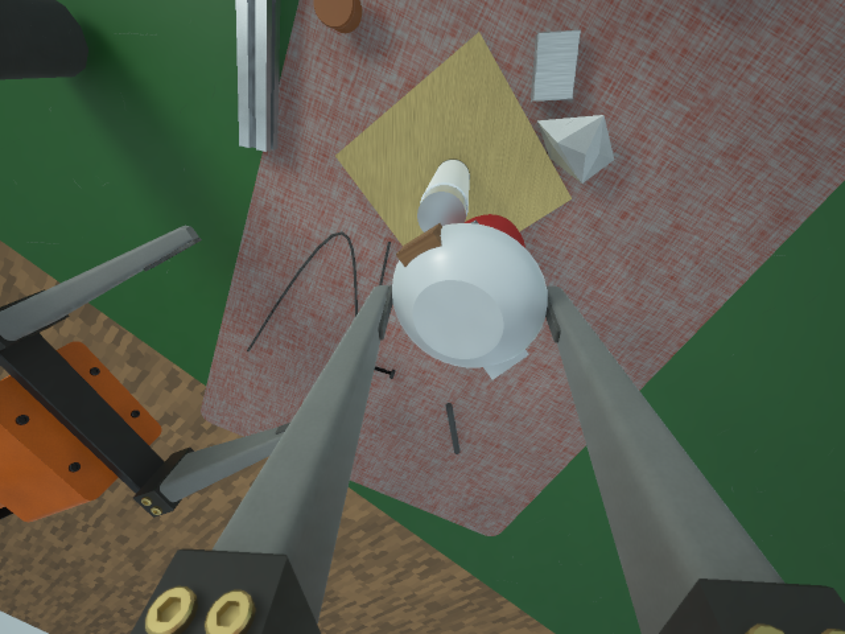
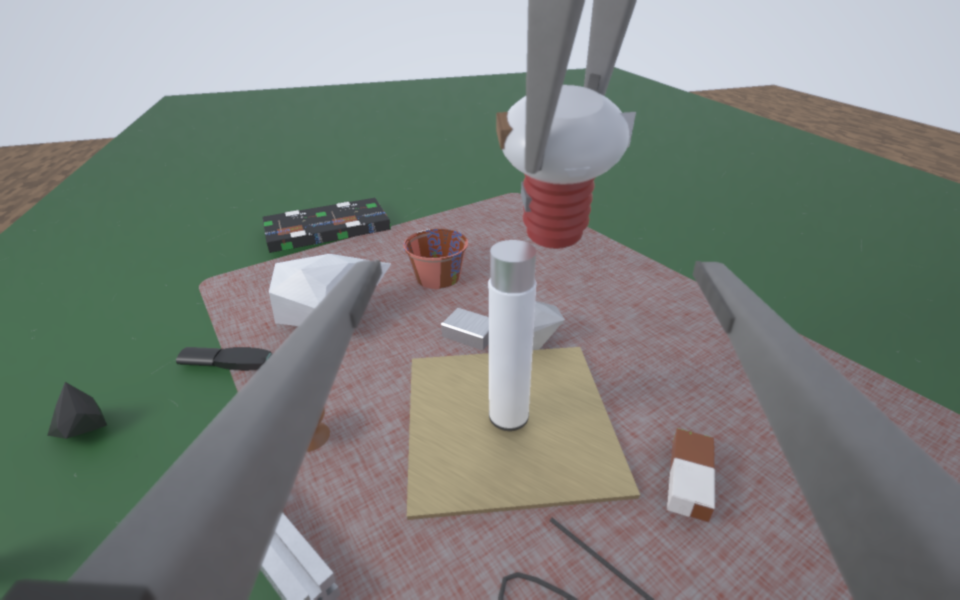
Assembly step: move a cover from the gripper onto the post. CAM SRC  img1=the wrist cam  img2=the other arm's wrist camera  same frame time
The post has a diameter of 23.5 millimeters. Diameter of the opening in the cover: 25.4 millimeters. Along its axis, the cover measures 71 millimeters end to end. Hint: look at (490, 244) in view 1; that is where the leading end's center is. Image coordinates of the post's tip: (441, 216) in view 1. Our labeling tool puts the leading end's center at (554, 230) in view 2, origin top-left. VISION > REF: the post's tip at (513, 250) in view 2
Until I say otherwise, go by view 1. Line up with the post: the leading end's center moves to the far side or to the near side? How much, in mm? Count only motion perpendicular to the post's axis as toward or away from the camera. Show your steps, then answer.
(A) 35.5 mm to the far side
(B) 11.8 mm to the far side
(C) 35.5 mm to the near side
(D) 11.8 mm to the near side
View 1: leading end at (490, 244), post at (441, 216)
View 2: leading end at (554, 230), post at (513, 250)
Let g be the gap along the axis, d the offset away from view 1's camera, and s the offset to the right in view 1
s ≈ 24.3 mm
In view 1 it looks 6.1 mm out along the axis: 0.24 g + 0.94 d - 0.24 s = 6.1
In view 2 it looks 10.9 mm out along the axis: 0.88 g - 0.22 d + 0.43 s = 10.9
Solving: g = 3.5 mm, d = 11.8 mm
=> D

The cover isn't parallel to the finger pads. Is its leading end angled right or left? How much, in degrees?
right, 13°

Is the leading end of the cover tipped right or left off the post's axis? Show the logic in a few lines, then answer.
Leading end at (490, 244)
50 mm back along its center line: (469, 293)
If it were straight, that would be at (496, 285)
The difference has a component of 25.9 px left
At about 2.67 px/mm, that's 25.9 / 2.67 = 9.7 mm
Its back end leans asin(9.7 / 50) = 11° that way, so its leading end points right
=> right

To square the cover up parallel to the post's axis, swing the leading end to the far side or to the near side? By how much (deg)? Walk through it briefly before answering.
Leading end at (490, 244)
50 mm back along its center line: (469, 293)
If it were straight, that would be at (496, 285)
The difference has a component of 10.5 px to the far side
At about 2.43 px/mm, that's 10.5 / 2.43 = 4.3 mm
Its back end leans asin(4.3 / 50) = 5° that way, so its leading end points to the near side
=> far side, 5°

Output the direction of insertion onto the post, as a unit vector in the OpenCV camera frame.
[0.11, -0.46, 0.88]

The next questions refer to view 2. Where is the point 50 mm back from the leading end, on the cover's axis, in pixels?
(562, 145)

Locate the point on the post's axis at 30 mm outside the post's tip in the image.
(514, 195)

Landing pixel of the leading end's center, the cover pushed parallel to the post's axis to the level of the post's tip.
(554, 236)

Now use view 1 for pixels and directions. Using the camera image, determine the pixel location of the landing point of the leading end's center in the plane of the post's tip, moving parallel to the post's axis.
(490, 242)
